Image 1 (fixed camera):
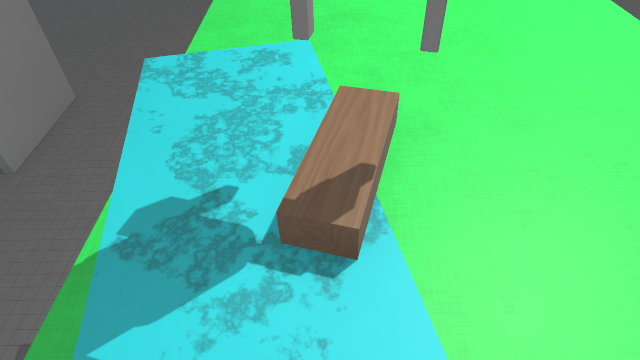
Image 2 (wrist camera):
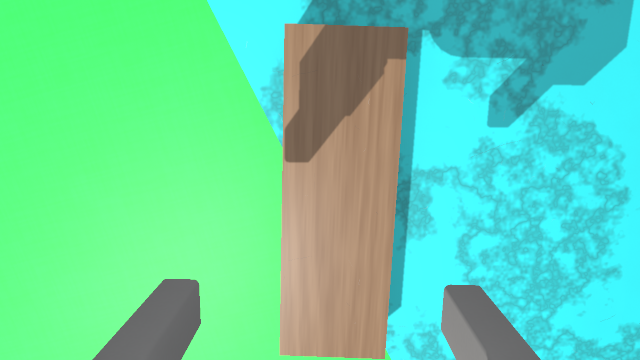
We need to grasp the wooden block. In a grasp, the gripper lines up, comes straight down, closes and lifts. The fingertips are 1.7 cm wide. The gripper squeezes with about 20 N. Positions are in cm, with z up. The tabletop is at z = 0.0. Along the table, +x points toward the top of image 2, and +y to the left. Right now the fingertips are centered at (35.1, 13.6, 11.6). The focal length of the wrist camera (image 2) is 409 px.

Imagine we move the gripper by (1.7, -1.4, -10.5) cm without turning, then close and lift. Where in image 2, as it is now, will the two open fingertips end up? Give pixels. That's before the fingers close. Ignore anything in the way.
(279, 184) and (416, 186)

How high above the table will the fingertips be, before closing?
1.1 cm

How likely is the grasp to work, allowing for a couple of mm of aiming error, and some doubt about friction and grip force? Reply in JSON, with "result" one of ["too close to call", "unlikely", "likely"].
{"result": "likely"}
